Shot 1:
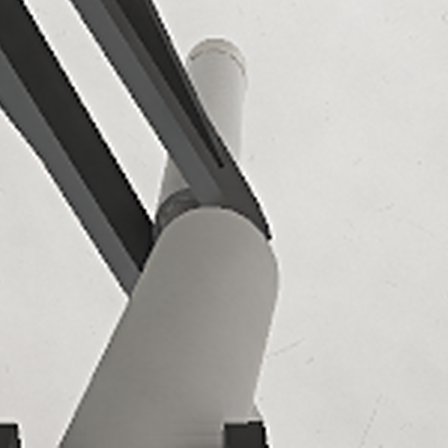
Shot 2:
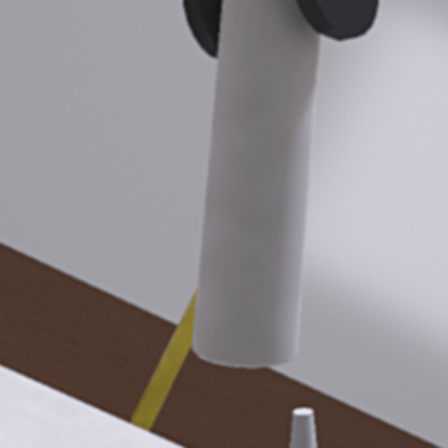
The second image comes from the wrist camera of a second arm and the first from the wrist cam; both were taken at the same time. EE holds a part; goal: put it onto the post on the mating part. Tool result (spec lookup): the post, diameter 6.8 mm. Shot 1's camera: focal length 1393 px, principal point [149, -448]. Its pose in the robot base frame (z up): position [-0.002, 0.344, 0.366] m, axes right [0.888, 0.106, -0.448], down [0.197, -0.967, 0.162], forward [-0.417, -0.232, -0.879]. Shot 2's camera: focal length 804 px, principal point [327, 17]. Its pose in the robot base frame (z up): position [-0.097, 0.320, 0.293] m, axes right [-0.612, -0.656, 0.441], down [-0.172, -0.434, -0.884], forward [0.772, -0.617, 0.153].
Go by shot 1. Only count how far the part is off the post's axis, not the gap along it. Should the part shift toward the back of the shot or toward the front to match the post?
Toward the back
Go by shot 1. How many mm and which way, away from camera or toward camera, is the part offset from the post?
6.2 mm toward the camera.
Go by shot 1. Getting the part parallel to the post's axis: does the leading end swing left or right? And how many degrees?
left, 6°
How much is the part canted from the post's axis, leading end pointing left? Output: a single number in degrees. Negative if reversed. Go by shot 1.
-6
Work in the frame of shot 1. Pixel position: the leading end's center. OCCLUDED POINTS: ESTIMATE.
[215, 273]
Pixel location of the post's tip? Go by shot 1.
[184, 312]
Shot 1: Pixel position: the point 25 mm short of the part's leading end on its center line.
[161, 426]
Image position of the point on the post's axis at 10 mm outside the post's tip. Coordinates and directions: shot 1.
[177, 366]
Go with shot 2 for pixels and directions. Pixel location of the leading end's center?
[244, 351]
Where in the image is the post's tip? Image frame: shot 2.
[303, 411]
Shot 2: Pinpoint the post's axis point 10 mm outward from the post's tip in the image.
[302, 311]
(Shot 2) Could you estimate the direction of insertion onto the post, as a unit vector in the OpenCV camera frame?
[0.01, 0.98, -0.18]
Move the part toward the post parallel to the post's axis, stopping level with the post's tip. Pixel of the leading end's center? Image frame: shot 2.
[244, 421]
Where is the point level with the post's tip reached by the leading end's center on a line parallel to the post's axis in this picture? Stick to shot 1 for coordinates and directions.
[217, 242]
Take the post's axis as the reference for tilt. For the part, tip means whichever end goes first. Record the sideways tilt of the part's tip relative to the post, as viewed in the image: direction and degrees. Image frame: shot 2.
Left, 5°
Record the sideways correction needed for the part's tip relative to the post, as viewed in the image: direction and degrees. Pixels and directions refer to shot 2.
Right, 5°
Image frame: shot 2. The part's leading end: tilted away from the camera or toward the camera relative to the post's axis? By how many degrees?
away, 4°
